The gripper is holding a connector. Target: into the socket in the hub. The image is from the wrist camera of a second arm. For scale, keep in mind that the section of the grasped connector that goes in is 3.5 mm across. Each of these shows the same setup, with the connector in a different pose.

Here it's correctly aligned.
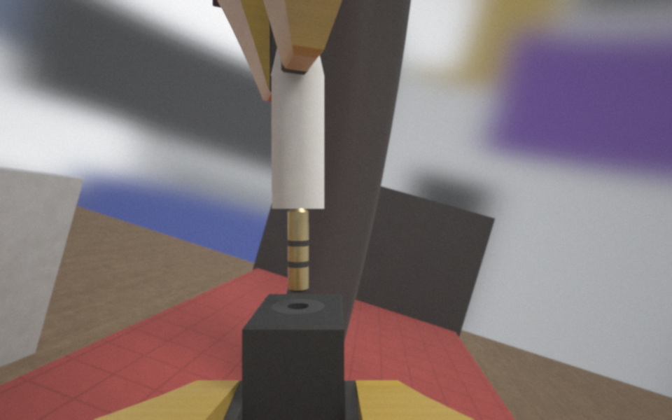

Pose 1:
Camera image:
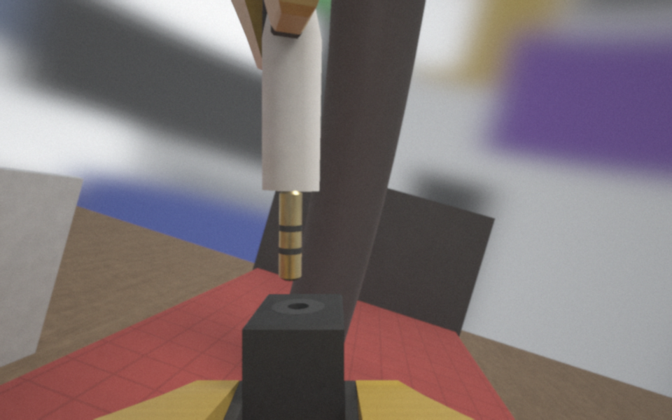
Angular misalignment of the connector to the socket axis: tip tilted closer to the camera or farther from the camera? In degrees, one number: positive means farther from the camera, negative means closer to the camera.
4

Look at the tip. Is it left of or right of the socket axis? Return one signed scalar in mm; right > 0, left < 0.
-1.3
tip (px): (290, 278)
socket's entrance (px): (298, 306)

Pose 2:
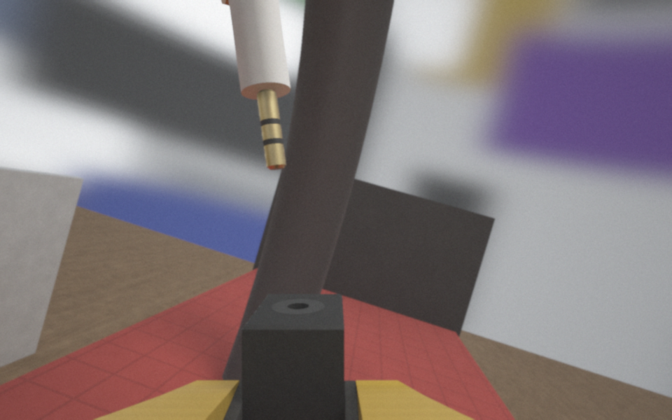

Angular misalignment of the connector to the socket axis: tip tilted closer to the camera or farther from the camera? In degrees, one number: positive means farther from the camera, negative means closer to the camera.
-2

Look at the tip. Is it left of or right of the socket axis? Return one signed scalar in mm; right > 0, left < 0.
-3.7
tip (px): (276, 168)
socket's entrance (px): (298, 306)

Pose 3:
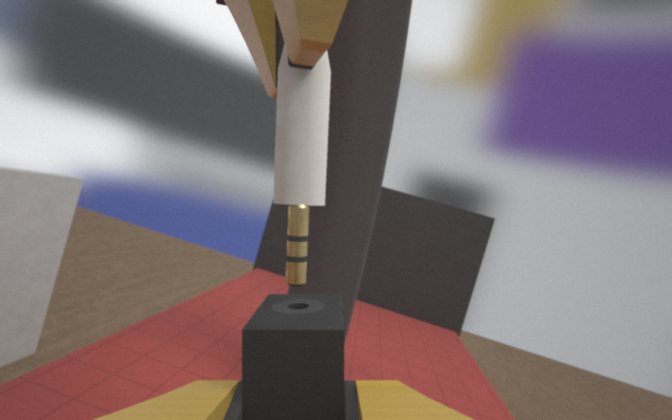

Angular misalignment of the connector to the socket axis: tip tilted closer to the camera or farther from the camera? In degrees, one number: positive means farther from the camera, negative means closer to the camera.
2

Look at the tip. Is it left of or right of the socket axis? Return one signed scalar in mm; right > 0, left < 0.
-0.4
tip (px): (295, 284)
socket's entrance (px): (298, 306)

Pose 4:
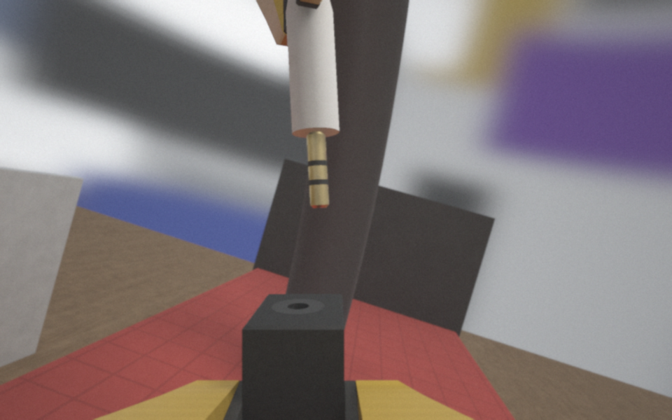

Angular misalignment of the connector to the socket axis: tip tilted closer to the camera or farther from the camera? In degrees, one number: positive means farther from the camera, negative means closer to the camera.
-1

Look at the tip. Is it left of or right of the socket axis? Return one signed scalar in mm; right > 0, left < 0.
3.8
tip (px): (319, 207)
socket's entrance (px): (298, 306)

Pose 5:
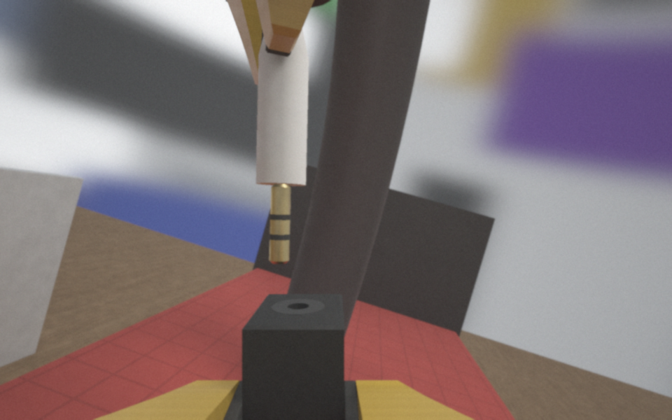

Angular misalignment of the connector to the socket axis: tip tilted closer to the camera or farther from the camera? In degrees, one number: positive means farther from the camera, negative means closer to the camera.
0

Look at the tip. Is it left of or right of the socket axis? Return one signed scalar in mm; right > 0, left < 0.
-3.3
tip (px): (279, 262)
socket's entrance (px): (298, 306)

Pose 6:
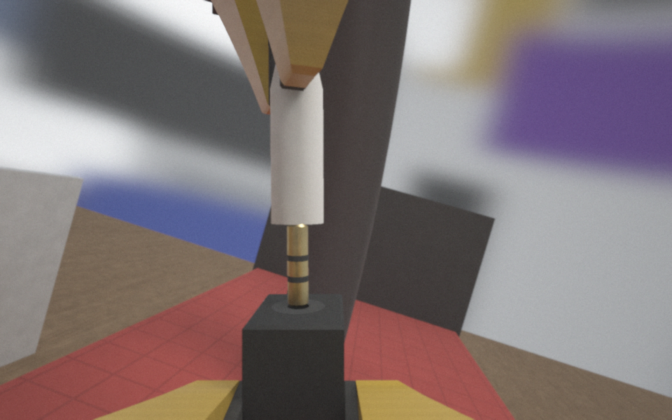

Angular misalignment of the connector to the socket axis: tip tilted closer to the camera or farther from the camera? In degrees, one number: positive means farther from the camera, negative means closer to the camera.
0

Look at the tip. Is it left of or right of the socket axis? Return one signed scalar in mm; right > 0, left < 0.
0.0
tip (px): (298, 305)
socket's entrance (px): (298, 306)

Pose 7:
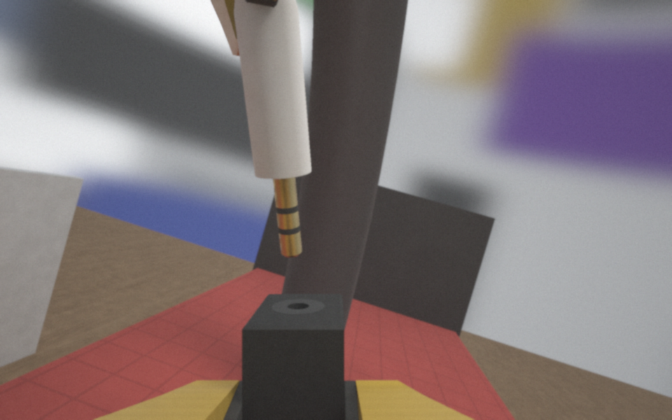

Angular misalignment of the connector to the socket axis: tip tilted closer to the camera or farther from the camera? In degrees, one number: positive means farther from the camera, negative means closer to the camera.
16

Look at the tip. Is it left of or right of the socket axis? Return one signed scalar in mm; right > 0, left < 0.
-1.1
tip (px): (291, 254)
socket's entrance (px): (298, 306)
